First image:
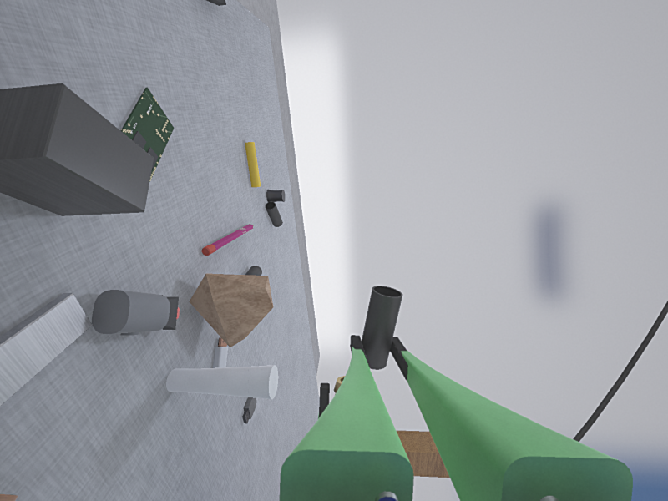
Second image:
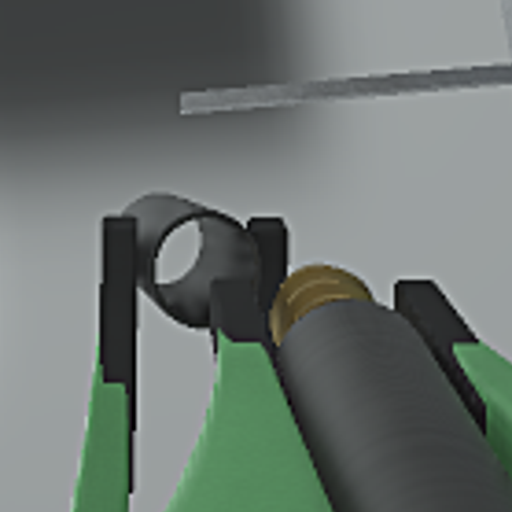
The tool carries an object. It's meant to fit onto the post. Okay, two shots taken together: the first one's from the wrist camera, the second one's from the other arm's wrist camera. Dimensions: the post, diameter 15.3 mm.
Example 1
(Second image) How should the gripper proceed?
Swing the object's rear end 10° to the right and 8° toward the viewer, pivoting on its leading end. Move the object 14 mm to the right and 6 mm away from the viewer. Then slide it straight on.
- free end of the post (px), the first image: (346, 380)
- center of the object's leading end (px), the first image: (372, 360)
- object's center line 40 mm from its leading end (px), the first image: (385, 301)
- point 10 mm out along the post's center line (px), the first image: (347, 364)
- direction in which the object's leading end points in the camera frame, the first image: [-0.16, 0.96, 0.24]
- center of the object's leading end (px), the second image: (205, 269)
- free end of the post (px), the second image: (317, 304)
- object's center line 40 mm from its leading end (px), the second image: (165, 244)
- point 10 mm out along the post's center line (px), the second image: (307, 282)
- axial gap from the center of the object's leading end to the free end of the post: 12 mm
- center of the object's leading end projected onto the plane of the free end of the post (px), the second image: (211, 296)
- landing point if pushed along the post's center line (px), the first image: (371, 380)

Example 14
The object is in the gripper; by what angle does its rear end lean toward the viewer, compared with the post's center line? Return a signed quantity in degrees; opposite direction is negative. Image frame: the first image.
10
